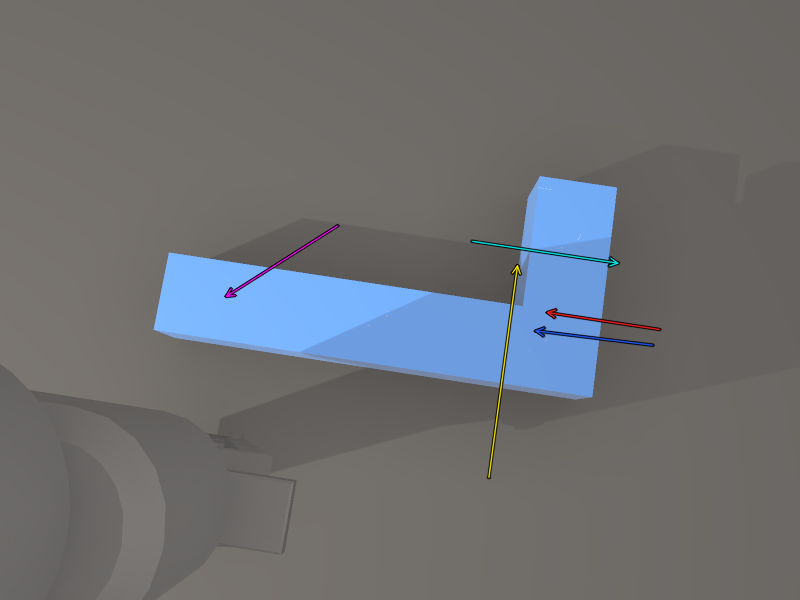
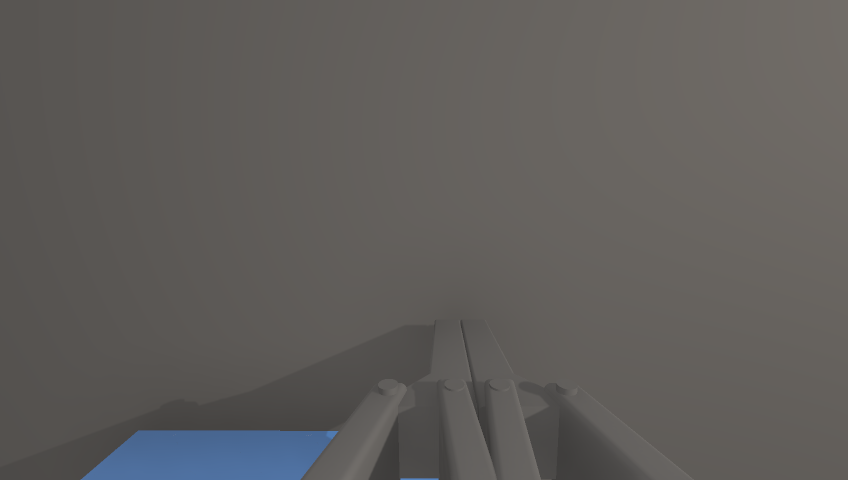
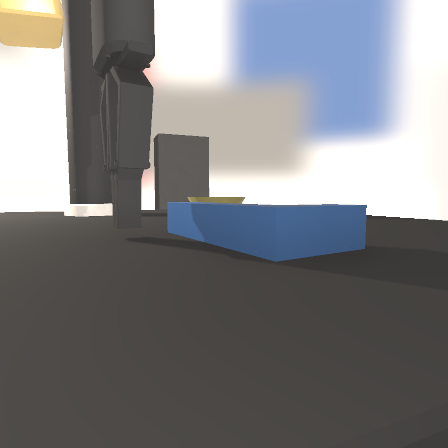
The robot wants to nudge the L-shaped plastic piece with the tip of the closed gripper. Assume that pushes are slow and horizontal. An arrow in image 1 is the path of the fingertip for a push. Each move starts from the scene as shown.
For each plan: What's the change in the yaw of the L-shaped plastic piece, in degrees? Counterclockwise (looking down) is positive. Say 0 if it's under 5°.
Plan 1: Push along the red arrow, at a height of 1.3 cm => 0
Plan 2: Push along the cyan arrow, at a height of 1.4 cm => -11
